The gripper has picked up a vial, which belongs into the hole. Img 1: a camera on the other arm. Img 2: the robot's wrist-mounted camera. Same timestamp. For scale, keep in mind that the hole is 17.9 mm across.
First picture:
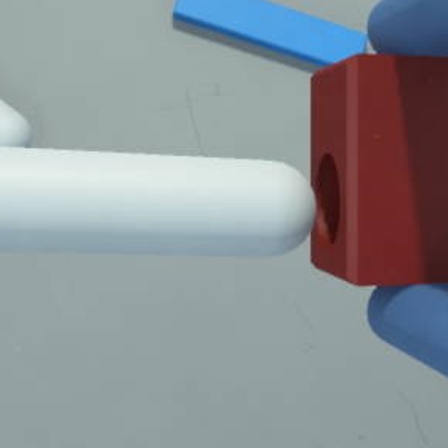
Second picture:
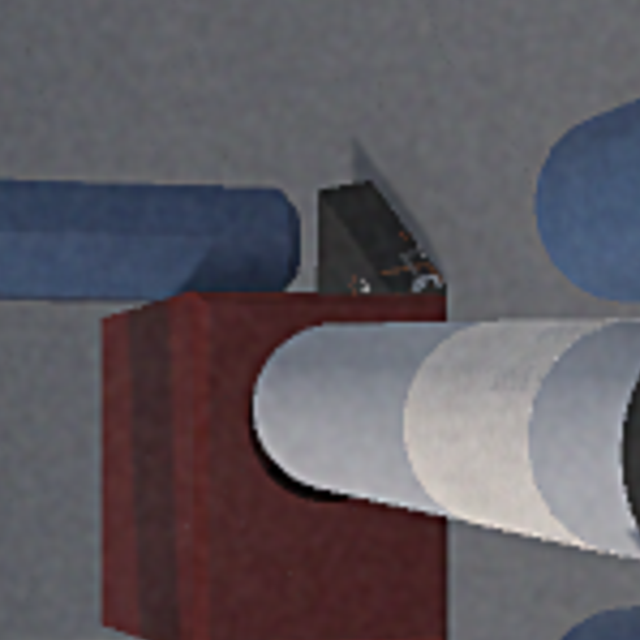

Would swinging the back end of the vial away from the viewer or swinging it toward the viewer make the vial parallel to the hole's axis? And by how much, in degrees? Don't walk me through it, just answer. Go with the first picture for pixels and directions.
0 degrees

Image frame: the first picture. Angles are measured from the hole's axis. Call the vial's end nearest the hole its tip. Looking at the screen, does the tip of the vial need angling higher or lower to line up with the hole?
Higher

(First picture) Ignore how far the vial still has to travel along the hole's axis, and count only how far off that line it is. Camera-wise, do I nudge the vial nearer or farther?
farther
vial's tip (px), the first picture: (314, 210)
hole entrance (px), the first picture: (327, 200)
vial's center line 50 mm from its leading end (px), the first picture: (22, 200)
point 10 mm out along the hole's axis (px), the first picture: (274, 201)
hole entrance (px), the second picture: (327, 420)
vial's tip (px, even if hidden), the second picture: (315, 404)
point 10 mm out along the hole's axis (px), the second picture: (353, 419)
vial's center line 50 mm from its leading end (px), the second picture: (464, 420)
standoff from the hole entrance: 3.0 mm
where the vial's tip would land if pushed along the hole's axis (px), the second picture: (307, 405)
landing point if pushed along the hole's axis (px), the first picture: (330, 210)
